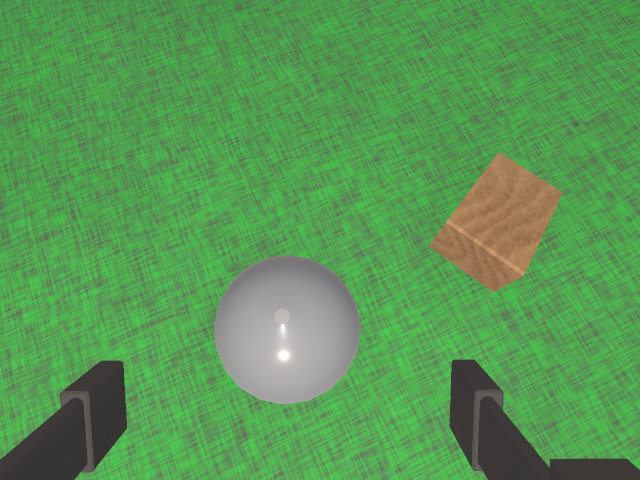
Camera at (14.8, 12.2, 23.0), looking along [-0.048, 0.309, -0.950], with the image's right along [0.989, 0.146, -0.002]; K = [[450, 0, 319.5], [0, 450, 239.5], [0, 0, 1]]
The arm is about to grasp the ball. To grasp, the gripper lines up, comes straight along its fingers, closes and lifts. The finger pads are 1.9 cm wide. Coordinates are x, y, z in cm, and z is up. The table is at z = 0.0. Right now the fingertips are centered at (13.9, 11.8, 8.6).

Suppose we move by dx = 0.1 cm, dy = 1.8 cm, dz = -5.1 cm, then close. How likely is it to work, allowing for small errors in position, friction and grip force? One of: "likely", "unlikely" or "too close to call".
likely

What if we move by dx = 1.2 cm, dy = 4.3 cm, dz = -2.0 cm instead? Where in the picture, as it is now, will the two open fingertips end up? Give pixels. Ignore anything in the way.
(210, 279) and (473, 278)

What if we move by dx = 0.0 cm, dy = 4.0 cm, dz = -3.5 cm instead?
(188, 289) and (430, 288)

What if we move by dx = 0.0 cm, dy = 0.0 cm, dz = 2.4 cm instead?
(87, 397) and (475, 395)
